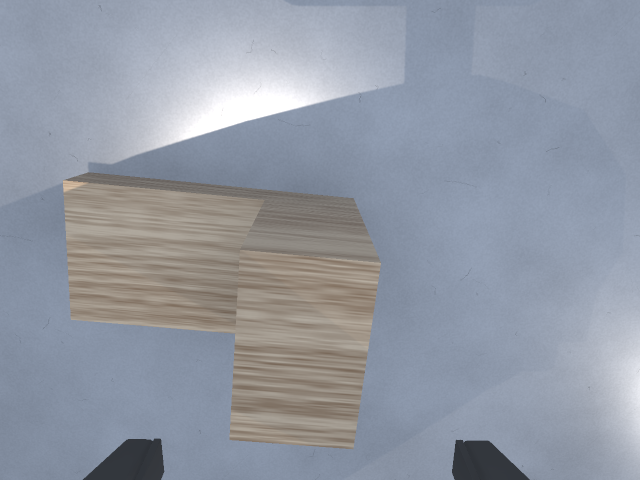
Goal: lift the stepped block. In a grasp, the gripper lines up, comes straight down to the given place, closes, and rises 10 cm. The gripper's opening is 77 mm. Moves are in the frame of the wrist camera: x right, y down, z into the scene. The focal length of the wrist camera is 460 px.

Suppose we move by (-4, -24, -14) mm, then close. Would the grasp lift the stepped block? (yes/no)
yes

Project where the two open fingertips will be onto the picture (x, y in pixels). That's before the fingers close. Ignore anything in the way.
(123, 380) and (451, 382)

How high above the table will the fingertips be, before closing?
61 mm

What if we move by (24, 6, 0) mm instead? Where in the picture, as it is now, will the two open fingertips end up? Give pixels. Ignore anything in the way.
(252, 478) and (541, 479)

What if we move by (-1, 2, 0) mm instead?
(161, 463) and (451, 464)

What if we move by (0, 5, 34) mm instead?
(197, 422) and (424, 423)
